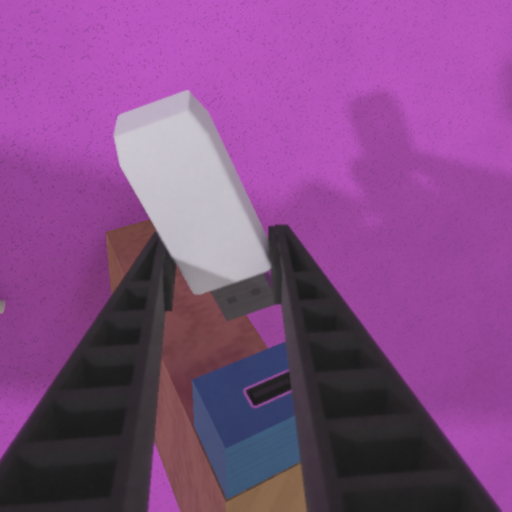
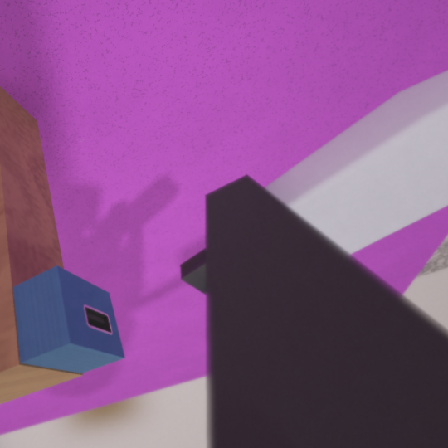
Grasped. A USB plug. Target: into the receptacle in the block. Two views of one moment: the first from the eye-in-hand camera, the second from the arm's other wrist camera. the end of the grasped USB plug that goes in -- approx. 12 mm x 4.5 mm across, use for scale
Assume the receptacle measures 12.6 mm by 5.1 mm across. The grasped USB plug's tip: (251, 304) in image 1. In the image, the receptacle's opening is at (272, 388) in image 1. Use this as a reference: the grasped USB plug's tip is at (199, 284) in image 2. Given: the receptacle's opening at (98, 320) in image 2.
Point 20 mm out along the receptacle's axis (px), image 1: (272, 320)
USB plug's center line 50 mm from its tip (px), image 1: (159, 127)
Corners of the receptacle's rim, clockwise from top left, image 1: (244, 390), (290, 370), (300, 385), (254, 406)
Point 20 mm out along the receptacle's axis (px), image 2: (164, 293)
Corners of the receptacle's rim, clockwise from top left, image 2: (84, 306), (107, 316), (111, 333), (88, 324)
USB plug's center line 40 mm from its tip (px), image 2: (389, 170)
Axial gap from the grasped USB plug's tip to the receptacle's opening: 30.4 mm
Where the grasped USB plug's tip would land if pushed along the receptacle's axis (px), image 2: (87, 329)
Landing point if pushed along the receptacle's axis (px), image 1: (253, 413)
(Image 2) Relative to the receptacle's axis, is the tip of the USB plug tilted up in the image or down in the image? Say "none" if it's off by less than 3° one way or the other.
Down
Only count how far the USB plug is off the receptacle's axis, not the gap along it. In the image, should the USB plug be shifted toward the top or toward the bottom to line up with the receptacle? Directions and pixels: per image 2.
Toward the top
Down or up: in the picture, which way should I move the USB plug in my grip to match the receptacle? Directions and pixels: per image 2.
up
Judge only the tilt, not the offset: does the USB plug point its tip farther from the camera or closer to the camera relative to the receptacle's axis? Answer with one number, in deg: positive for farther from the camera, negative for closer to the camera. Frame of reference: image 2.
20
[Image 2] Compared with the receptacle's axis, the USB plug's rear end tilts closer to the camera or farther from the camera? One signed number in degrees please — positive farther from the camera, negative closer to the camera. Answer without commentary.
-20
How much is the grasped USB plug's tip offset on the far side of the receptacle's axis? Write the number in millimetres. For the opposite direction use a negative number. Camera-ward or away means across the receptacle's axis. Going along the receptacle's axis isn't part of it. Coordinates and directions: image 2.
-8.2
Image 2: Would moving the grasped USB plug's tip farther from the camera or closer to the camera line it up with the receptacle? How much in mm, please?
Farther, 8.2 mm
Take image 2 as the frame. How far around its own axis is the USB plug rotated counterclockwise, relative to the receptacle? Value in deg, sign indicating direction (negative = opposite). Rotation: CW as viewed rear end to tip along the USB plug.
-23
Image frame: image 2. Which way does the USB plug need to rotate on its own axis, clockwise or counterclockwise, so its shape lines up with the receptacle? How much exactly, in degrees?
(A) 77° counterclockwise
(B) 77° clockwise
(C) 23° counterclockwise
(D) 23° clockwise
C
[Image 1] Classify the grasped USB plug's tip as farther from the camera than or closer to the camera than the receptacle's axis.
Closer
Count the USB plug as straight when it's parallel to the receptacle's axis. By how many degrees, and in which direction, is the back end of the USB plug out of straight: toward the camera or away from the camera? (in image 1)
10°, toward the camera
